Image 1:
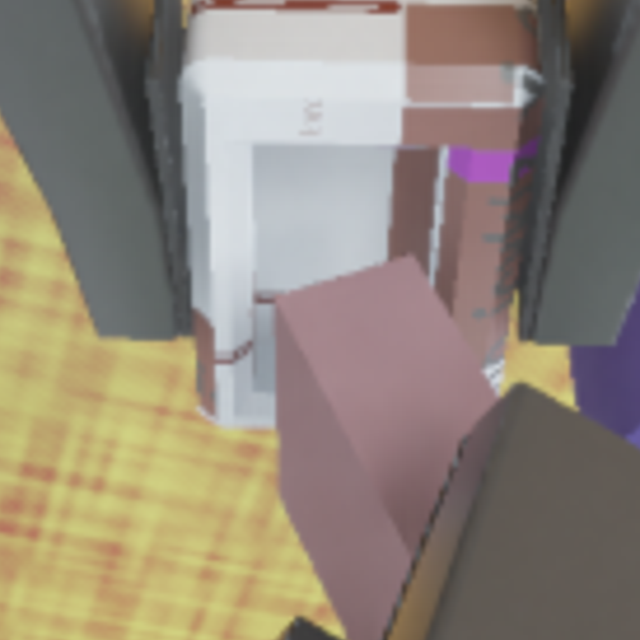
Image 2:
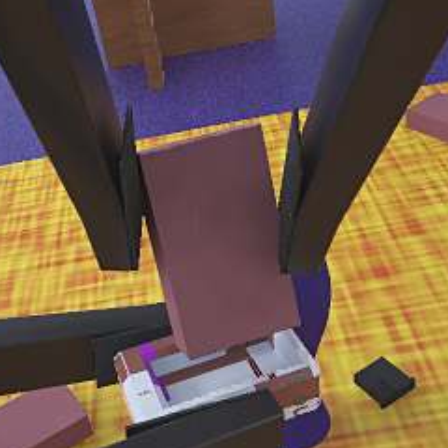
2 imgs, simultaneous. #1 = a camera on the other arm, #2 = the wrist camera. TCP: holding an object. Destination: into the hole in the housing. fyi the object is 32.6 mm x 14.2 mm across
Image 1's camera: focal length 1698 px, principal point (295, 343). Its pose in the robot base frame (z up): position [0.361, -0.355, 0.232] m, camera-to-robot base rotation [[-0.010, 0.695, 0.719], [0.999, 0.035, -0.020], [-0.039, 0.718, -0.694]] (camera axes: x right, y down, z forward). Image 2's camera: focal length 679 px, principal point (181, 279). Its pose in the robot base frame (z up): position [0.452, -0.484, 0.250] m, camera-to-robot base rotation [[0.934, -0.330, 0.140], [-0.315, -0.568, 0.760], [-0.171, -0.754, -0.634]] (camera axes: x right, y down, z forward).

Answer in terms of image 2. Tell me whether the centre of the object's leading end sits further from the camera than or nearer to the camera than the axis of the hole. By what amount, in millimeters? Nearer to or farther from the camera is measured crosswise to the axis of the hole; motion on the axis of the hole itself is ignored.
Further, 2 mm

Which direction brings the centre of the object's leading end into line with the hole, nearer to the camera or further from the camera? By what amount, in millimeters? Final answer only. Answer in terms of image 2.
Nearer, 2 mm

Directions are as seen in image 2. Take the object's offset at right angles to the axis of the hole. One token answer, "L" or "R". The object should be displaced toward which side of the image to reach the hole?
L

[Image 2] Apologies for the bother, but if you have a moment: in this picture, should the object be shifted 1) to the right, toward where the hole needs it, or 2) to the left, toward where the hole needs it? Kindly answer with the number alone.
2

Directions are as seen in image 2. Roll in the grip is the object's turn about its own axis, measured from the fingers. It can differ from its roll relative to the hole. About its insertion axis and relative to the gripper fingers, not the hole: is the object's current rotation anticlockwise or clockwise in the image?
anticlockwise

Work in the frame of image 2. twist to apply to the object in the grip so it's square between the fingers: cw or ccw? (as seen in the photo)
cw

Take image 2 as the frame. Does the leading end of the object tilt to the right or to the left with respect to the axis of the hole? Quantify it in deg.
Right, 6°

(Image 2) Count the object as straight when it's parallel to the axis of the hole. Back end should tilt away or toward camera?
toward
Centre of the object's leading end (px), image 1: (339, 380)
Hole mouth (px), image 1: (342, 295)
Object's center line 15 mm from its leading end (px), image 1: (400, 493)
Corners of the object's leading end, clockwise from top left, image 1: (272, 294), (411, 251), (397, 454), (277, 494)
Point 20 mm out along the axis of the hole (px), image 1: (339, 452)
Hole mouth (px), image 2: (219, 358)
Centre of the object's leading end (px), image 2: (237, 335)
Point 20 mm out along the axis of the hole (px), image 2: (213, 305)
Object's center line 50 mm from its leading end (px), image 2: (198, 160)
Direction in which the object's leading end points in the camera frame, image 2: [0.23, 0.94, 0.26]
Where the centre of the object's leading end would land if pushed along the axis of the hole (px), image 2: (239, 352)
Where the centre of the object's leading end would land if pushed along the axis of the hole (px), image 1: (340, 333)
